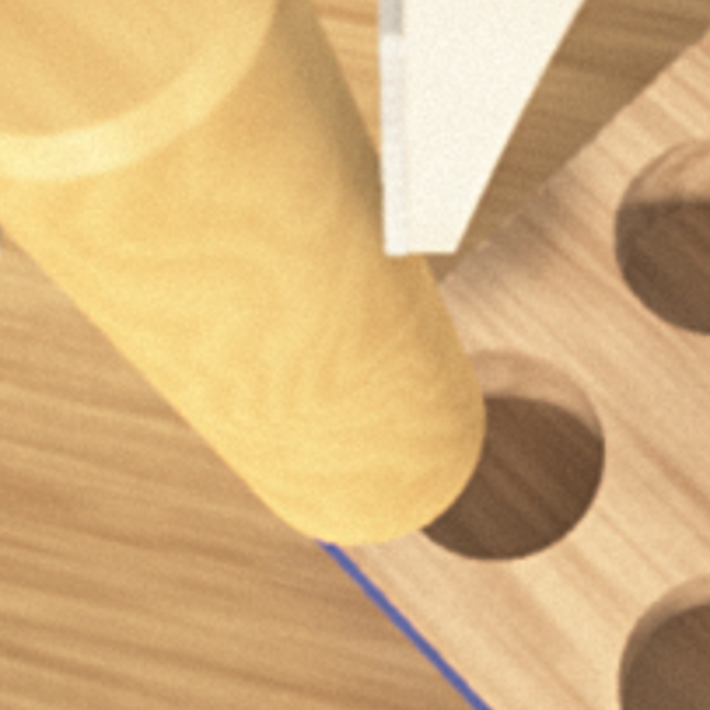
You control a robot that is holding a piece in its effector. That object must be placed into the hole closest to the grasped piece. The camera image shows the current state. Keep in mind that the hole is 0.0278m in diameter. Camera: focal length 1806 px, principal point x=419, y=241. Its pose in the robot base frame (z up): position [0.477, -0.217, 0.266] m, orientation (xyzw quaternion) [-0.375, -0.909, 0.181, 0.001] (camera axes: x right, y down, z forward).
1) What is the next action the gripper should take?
Tilt the piece's rear end 2° to the right and 4° toward the bottom of the picture, pivoting on its tip. Shift the piece 11.7 mm to the right and 3.7 mm toward the top of the picture. Then slide it straight in.
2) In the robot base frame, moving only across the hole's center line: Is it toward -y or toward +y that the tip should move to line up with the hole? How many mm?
+y, 5.4 mm
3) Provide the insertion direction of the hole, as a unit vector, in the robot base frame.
[0.00, 0.00, -1.00]
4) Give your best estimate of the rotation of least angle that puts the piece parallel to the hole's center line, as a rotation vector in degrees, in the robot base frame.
[-4, 1, 0]
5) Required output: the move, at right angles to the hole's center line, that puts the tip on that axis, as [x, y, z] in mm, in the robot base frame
[-11.1, 5.4, 0.0]
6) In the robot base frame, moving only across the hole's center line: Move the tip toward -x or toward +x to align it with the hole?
-x
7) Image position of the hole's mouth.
x=496, y=452
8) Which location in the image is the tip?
x=366, y=429
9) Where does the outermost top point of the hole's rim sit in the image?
x=494, y=348
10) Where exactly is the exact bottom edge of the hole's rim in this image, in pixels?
x=497, y=562
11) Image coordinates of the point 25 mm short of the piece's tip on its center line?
x=316, y=354
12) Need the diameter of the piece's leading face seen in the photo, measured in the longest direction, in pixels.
208 px
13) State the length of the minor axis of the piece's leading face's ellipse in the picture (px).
193 px
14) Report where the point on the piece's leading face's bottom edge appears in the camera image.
x=364, y=531
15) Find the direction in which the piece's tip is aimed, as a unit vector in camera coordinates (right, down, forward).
[0.17, 0.39, 0.90]
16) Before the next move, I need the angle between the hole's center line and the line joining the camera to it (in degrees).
14°
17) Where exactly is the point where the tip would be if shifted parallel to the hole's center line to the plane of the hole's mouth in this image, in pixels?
x=404, y=484
